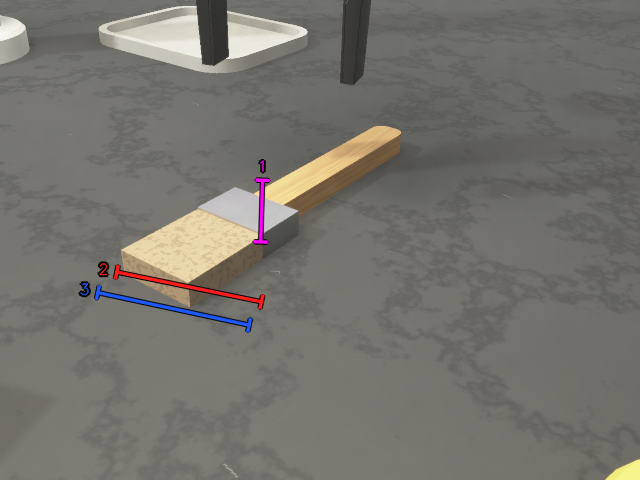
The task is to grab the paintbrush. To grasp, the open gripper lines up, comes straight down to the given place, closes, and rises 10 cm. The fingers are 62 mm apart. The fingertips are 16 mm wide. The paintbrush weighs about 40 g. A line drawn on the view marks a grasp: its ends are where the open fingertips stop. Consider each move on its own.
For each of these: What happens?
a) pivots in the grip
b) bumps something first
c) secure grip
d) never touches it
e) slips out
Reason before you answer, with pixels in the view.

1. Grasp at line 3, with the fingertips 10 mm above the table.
Open fingertips: (97, 292) and (249, 325)
Way in: clear.
Between the pads: nothing. They close 7 mm to the side of it.
Answer: d

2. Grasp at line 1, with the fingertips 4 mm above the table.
Open fingertips: (262, 180) and (260, 241)
Way in: a finger hits the paintbrush at (275, 226).
Answer: b
